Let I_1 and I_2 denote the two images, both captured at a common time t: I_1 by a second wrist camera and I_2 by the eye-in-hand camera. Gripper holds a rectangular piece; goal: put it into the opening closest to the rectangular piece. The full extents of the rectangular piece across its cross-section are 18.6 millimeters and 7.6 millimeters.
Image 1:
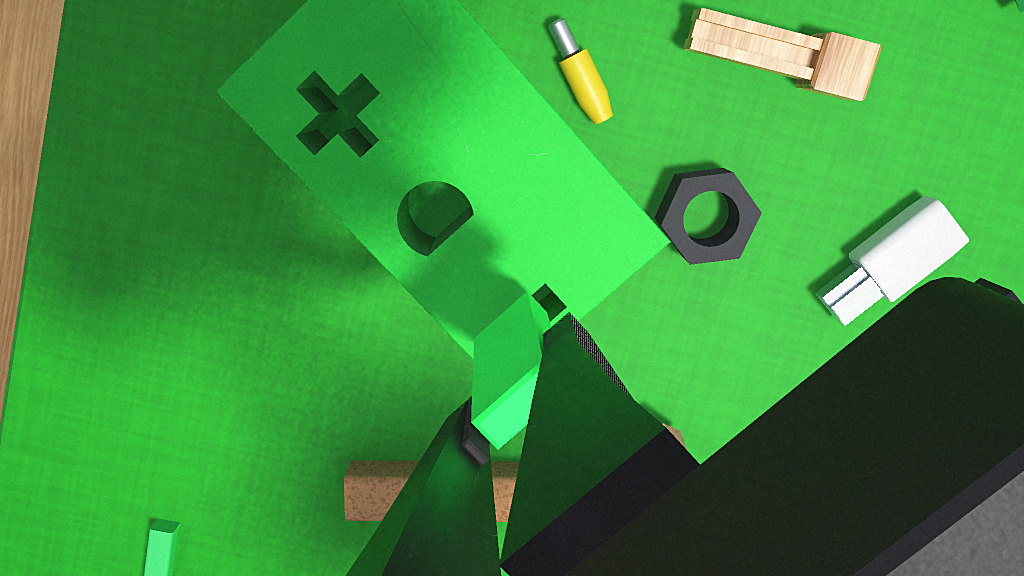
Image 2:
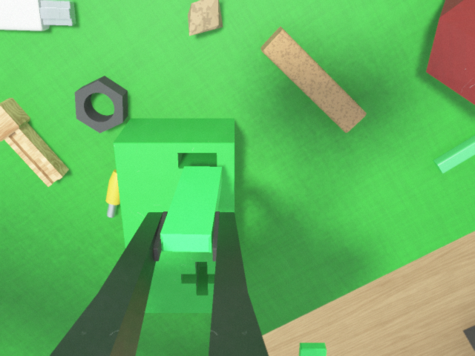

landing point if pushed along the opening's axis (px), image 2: (204, 167)
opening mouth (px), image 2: (197, 160)
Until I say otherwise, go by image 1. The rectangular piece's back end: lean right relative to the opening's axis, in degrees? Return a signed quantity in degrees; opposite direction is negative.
1
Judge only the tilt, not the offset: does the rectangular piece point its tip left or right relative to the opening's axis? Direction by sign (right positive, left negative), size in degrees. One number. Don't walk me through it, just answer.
-1
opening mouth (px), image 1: (528, 319)
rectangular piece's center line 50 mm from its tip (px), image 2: (191, 223)
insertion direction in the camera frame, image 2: [0.00, -0.41, 0.91]
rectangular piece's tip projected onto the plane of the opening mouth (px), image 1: (510, 317)
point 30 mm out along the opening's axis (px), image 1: (531, 352)
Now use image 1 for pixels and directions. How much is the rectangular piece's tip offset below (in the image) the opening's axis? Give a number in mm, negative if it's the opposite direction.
-0.5
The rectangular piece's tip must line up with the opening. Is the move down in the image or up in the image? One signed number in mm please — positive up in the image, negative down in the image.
-0.5
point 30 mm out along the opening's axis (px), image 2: (192, 185)
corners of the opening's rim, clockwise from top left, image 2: (177, 152), (216, 152), (217, 168), (178, 168)
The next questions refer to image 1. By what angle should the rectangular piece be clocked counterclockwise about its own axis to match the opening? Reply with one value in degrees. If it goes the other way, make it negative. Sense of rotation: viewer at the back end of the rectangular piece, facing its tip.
0
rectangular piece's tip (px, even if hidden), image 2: (203, 172)
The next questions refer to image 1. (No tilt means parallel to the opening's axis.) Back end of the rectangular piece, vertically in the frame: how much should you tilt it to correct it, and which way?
2°, down
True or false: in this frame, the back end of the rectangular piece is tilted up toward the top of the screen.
True
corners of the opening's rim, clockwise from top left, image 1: (490, 331), (545, 283), (567, 307), (512, 354)
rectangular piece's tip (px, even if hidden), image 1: (510, 324)
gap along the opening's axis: 7.0 mm
